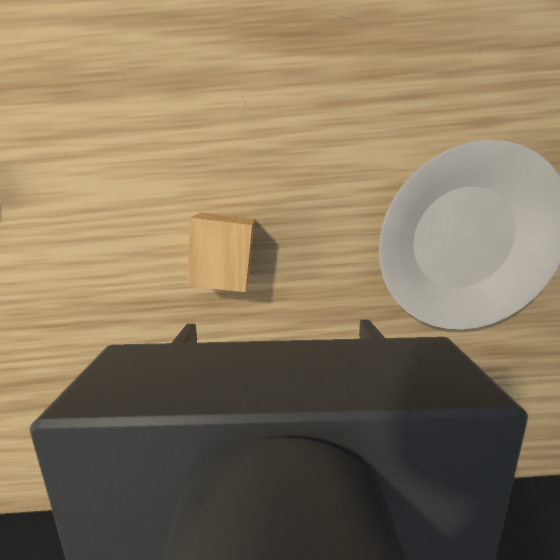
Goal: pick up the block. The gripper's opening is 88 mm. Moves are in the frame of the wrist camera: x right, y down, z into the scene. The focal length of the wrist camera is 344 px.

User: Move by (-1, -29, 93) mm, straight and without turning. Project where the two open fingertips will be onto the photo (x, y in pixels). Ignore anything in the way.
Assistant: (222, 279) and (331, 276)

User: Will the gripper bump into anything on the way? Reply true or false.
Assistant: true

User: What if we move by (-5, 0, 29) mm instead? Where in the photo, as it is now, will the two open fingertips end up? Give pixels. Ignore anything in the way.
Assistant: (199, 325) and (340, 321)

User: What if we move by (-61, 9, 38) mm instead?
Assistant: (117, 337) and (252, 334)

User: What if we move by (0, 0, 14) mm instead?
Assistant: (202, 328) and (353, 324)

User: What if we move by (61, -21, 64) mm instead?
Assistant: (302, 290) and (423, 287)

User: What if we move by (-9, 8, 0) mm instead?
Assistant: (179, 346) and (342, 342)

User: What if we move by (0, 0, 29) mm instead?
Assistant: (207, 325) and (348, 321)

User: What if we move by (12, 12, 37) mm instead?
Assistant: (229, 341) and (365, 338)
